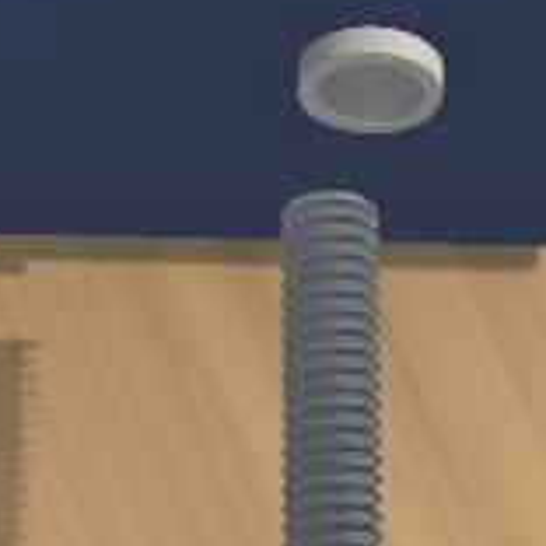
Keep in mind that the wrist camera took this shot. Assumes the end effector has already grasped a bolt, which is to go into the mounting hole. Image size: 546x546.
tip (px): x=329, y=212
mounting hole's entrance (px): x=370, y=94
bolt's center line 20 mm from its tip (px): x=331, y=371
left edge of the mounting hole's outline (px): x=316, y=93
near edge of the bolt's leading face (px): x=329, y=188

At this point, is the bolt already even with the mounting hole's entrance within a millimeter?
no
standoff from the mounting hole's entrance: 10 mm
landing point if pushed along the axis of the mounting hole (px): x=331, y=137
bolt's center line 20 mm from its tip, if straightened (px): x=325, y=371

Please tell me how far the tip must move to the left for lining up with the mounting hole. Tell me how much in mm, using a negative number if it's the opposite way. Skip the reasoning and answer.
-4

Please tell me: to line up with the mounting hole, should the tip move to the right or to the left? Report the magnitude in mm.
4 mm right

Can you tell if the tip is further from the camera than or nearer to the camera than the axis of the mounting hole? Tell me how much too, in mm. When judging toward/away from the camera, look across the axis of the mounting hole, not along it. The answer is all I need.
9 mm further

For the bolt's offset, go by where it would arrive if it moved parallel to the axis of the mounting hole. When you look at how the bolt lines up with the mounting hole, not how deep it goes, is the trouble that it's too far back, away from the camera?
Yes
